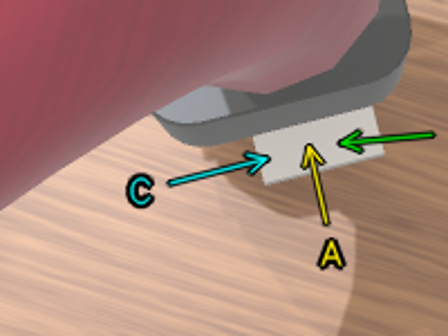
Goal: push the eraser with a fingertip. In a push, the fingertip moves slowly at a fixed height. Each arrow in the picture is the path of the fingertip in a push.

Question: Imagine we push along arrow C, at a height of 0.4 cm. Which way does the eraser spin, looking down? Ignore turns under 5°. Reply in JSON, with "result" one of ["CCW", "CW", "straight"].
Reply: {"result": "straight"}
